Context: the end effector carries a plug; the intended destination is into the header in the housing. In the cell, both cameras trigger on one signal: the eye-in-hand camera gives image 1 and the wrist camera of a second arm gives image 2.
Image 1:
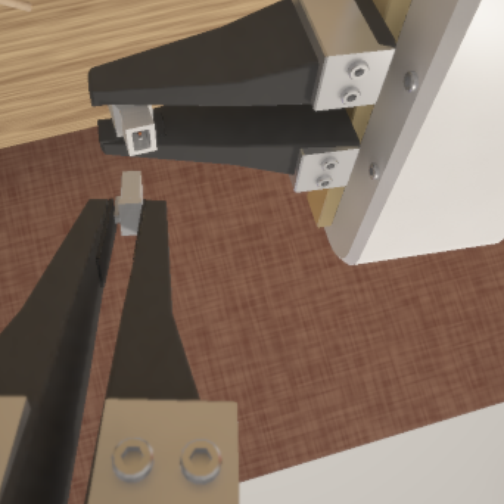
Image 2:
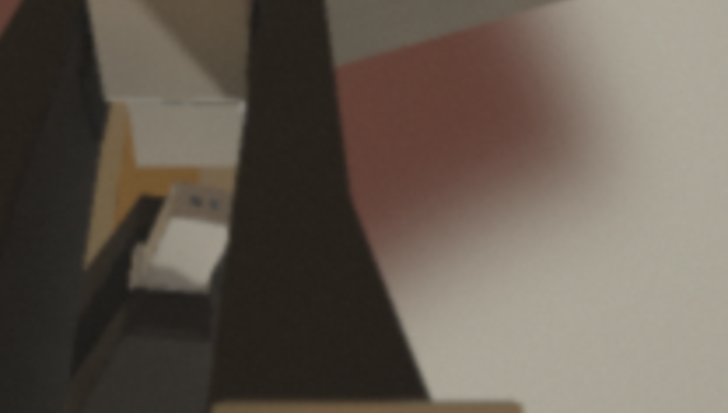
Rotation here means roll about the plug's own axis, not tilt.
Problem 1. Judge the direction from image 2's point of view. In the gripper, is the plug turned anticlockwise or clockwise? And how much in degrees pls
1° clockwise
